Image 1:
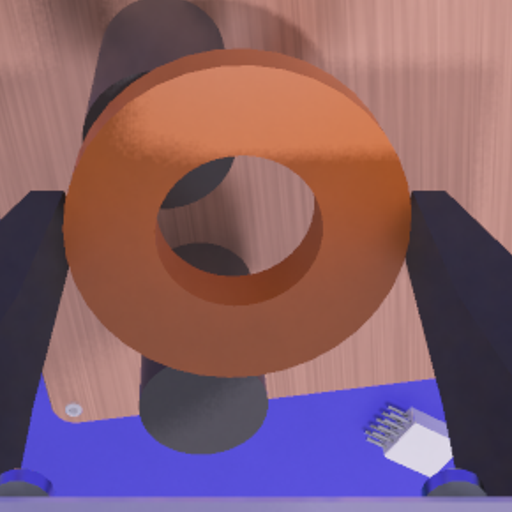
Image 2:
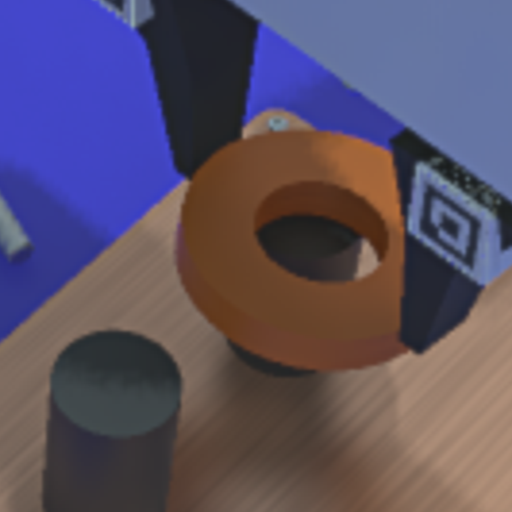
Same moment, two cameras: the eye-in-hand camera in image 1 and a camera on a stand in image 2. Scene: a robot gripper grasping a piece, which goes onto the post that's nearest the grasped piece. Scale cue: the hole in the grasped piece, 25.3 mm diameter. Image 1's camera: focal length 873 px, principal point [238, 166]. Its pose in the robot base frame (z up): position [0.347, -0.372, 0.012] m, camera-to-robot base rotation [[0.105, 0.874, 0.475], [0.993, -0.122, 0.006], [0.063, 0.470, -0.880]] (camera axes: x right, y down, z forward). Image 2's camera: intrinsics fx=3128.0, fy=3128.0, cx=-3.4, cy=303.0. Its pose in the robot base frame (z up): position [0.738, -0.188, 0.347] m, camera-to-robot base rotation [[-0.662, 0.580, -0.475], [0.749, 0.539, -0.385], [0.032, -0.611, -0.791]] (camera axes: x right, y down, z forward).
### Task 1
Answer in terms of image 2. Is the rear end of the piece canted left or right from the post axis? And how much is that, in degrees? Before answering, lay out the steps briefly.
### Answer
Leading end at [312, 263]
10 mm back along its center line: [322, 227]
If it were straight, that would be at [318, 230]
The difference has a component of 3.1 px right
At about 5.47 px/mm, that's 3.1 / 5.47 = 0.6 mm
Its rear end leans asin(0.6 / 10) = 3° that way, so its leading end points left
=> right, 3°
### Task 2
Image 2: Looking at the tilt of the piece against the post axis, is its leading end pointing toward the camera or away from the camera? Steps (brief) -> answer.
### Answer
If it were straight, the piece would be seen about 39° from end-on
It's seen about 43° from end-on
Its rear end leans 43 - 39 = 4° away from the camera, so its leading end points toward the camera
=> toward
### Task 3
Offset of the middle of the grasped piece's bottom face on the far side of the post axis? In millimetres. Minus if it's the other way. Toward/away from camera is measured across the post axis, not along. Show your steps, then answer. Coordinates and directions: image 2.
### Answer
Image 2: leading end at [312, 263], post at [304, 209]
Image 1: leading end at [235, 207], post at [160, 142]
Let g be the gap along the axis, d the offset away from image 2's camera, and s the offset to the right in image 2
s ≈ 3.2 mm
In image 2 it looks -9.7 mm out along the axis: 0.64 g + 0.77 d = -9.7
In image 1 it looks 9.8 mm out along the axis: 0.45 g - 0.68 d - 0.58 s = 9.8
Solving: g = 3.0 mm, d = -15.1 mm
=> -15.1
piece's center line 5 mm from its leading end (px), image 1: [237, 221]
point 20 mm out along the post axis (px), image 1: [157, 208]
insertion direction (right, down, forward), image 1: [-0.06, -0.47, 0.88]
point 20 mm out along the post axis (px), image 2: [316, 140]
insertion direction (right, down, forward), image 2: [-0.03, 0.61, 0.79]
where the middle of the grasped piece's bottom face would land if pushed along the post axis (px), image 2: [310, 273]
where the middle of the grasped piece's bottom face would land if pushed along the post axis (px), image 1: [234, 197]
